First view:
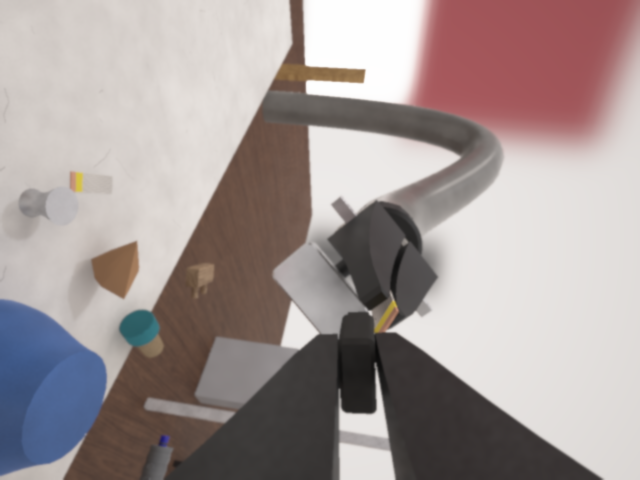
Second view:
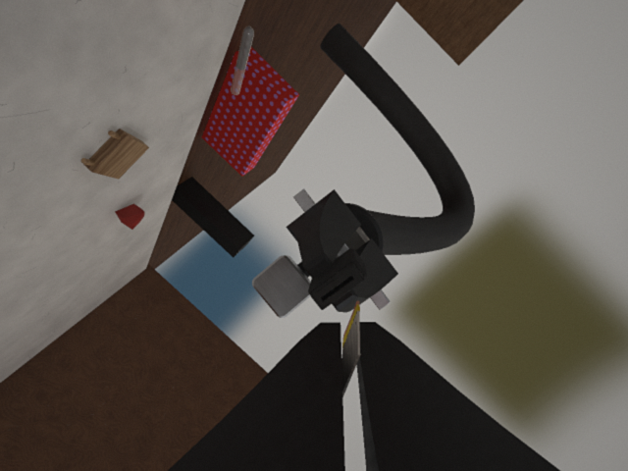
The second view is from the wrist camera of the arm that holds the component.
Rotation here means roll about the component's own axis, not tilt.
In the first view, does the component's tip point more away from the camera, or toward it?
Toward

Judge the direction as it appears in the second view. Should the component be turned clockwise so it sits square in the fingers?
No

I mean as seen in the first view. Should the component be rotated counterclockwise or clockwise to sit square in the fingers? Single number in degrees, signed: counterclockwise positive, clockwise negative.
-22
